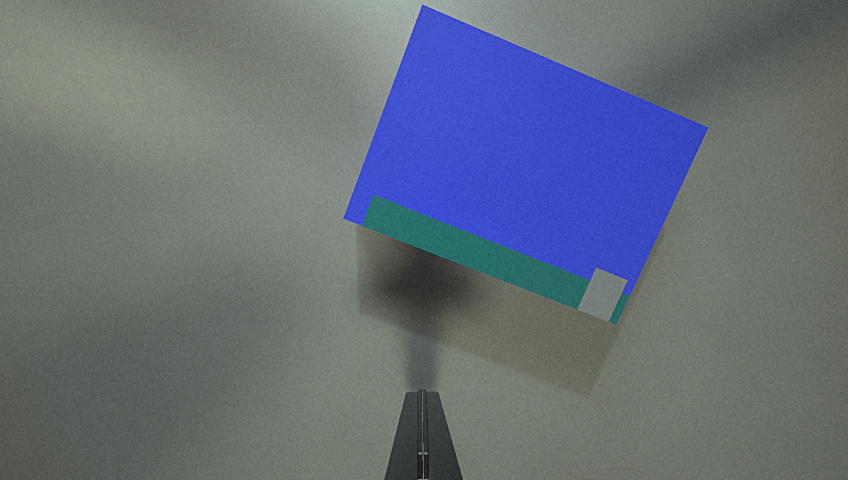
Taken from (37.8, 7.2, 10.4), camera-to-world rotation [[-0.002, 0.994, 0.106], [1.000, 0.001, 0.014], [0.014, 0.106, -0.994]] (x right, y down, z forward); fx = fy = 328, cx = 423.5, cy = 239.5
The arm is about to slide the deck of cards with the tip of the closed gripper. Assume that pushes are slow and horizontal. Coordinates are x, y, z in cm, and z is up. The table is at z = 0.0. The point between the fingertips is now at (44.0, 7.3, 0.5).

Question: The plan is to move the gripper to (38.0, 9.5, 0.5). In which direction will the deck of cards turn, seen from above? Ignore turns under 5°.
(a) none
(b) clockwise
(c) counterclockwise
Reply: a
